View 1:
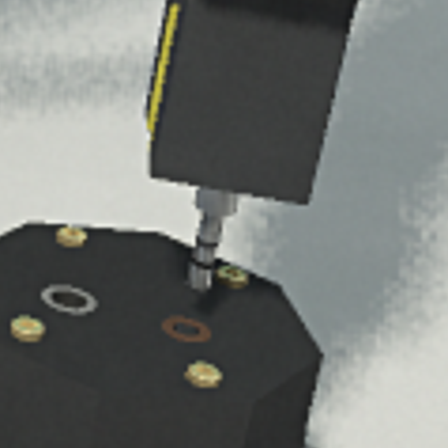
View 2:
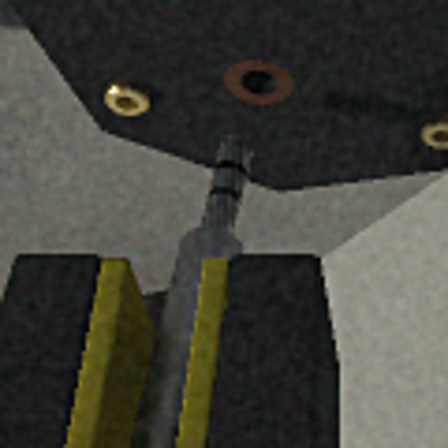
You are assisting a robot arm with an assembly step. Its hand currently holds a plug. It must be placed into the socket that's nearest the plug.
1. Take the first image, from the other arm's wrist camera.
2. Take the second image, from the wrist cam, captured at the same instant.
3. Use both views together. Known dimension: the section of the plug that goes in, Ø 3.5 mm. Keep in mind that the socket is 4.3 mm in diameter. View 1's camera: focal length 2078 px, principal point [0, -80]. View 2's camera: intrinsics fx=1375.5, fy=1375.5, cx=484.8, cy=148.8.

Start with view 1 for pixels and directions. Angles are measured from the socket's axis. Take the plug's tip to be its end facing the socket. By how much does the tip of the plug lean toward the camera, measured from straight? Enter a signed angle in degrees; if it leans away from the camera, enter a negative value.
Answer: -5°
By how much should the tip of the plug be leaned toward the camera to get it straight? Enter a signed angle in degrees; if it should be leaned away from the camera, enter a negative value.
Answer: 5°
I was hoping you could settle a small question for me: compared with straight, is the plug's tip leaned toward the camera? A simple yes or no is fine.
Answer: No
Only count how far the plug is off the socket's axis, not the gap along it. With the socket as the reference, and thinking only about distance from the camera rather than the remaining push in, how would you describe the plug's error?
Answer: Closer to the camera than the target
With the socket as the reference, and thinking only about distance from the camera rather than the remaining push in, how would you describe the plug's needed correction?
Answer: Further from the camera
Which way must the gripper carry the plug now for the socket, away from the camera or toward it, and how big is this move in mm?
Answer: Away from the camera, 1 mm.
